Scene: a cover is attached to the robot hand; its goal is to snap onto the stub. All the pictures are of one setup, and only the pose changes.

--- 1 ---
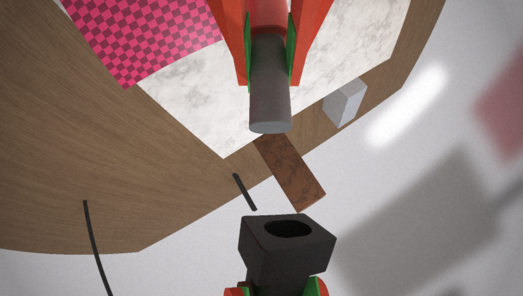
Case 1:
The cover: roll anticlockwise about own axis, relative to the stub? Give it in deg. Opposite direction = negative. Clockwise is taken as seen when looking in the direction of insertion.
-28
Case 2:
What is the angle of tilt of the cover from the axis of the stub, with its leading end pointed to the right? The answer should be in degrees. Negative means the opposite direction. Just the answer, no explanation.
10
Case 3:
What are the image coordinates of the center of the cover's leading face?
(288, 228)
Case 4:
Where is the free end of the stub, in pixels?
(270, 128)
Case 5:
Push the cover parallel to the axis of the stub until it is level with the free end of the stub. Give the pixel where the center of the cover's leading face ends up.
(285, 129)

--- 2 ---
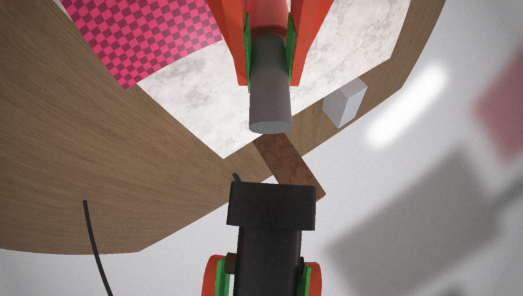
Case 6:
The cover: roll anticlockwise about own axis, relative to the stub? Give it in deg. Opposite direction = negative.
-2
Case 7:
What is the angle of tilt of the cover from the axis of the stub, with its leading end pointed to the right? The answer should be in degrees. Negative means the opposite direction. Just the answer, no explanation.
4
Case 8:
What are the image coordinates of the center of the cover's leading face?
(273, 190)
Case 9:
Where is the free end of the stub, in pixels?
(270, 128)
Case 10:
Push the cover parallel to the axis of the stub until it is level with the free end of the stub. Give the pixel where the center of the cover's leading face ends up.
(272, 133)

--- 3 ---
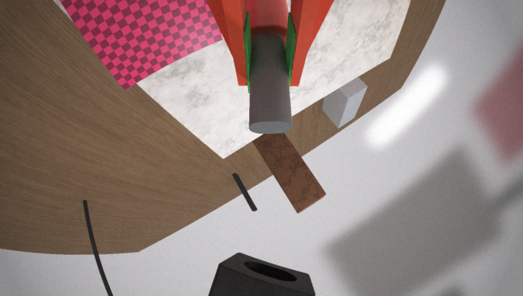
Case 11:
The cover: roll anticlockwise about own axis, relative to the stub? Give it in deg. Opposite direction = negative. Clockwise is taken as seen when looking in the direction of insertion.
3
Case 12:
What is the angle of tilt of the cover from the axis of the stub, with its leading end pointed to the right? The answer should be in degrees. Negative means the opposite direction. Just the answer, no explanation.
18
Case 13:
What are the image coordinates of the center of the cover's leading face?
(270, 271)
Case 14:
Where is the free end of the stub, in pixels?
(270, 128)
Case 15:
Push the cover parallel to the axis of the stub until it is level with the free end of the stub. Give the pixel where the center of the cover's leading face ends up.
(269, 122)

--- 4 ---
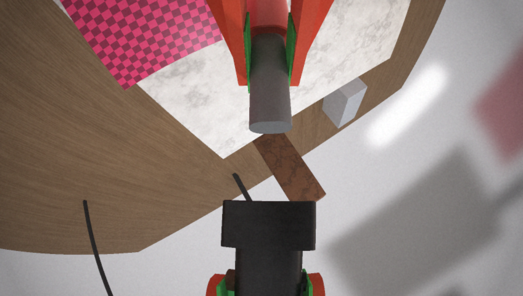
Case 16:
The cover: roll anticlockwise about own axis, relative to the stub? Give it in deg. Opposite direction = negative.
4
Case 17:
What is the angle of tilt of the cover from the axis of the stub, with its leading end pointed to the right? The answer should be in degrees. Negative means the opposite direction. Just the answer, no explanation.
2
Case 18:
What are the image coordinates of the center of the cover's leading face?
(271, 203)
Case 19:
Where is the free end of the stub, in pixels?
(270, 128)
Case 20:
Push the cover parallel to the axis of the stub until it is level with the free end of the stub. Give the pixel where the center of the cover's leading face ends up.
(270, 128)

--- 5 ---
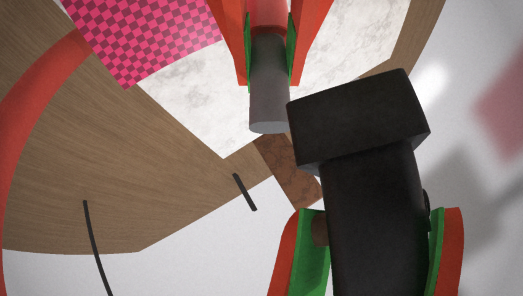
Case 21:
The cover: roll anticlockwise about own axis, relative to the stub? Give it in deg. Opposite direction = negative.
24
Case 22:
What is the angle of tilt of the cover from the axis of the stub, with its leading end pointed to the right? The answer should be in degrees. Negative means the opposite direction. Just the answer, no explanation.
-6
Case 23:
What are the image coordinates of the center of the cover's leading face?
(349, 105)
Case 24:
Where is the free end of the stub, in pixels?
(270, 128)
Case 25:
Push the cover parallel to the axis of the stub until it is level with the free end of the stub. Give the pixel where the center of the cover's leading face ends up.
(345, 86)

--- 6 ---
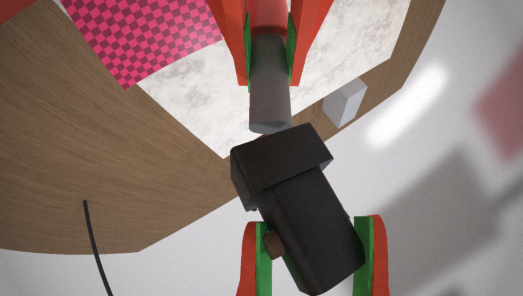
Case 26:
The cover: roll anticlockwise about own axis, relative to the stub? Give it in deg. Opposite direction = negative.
-15
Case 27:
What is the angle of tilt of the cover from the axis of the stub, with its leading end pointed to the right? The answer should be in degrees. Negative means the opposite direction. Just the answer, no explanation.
-25
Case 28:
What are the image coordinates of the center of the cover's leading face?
(268, 151)
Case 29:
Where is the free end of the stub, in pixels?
(270, 128)
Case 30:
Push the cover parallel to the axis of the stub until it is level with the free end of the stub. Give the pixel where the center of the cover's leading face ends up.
(267, 124)

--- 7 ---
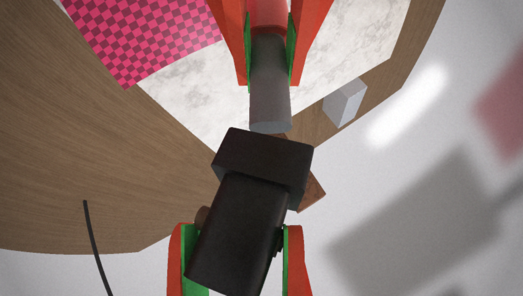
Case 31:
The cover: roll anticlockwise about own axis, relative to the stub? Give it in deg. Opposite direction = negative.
0
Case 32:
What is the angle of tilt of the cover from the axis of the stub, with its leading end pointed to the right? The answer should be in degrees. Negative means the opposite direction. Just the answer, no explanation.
17
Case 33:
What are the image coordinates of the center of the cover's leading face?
(270, 154)
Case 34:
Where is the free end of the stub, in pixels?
(270, 128)
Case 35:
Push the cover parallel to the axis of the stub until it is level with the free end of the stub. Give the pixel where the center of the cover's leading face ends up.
(270, 126)
